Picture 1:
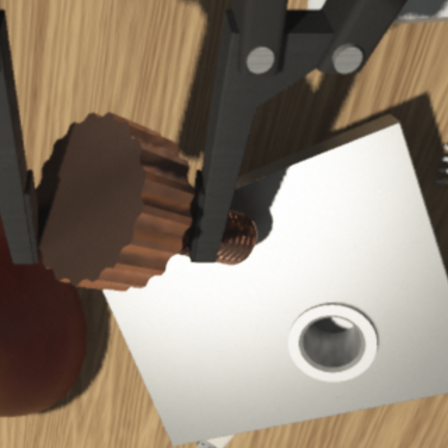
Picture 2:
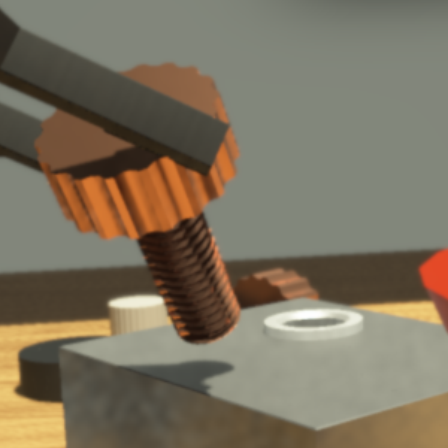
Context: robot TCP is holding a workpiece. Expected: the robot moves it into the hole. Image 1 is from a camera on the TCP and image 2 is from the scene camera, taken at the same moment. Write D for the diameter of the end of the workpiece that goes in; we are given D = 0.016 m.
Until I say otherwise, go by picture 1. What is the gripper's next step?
Swing the workpiece's rear end 30.3° to the right and 16.2° away from the viewer, pivoting on its leading end. Move the workpiece 35 mm to the right and 27 mm away from the viewer. Then guide it straight in.
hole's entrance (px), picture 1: [331, 344]
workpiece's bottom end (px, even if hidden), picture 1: [235, 239]
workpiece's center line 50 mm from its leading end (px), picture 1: [110, 206]
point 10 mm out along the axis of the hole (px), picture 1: [330, 357]
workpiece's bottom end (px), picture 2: [208, 321]
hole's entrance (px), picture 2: [313, 319]
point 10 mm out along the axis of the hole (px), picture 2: [311, 281]
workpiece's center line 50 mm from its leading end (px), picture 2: [139, 150]
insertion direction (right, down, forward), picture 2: [0.04, 0.99, 0.14]
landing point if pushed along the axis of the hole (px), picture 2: [210, 358]
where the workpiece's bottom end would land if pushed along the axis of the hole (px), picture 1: [239, 233]
